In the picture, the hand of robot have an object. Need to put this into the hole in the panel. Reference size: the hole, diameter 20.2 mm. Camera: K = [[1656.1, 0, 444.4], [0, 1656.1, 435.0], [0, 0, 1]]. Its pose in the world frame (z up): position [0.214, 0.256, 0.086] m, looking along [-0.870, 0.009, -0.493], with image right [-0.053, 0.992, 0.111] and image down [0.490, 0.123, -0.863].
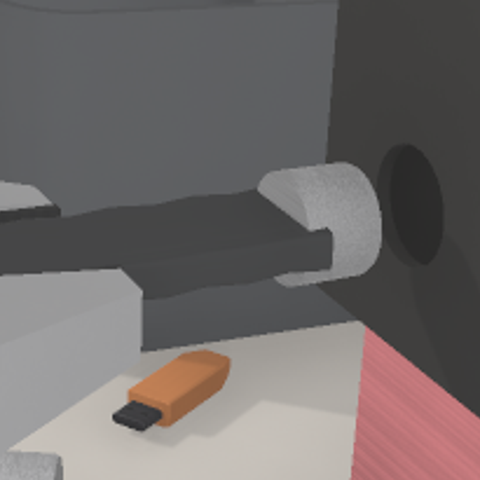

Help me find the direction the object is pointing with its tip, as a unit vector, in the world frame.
[-0.60, 0.80, 0.01]

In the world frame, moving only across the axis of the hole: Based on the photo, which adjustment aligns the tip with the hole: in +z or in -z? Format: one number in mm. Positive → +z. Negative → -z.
0.7

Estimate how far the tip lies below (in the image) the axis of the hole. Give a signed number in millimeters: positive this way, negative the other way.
0.6

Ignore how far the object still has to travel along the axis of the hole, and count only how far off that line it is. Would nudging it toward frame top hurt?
No

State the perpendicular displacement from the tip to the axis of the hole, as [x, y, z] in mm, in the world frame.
[0.0, 0.0, 0.7]
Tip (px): [353, 218]
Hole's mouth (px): [409, 206]
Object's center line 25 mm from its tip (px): [210, 240]
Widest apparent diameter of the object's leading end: 108 px
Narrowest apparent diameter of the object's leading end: 53 px
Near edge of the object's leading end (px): [380, 214]
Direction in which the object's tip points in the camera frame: [0.83, -0.20, 0.52]
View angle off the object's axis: 60°
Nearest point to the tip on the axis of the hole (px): [353, 214]
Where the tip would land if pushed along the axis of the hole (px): [408, 210]
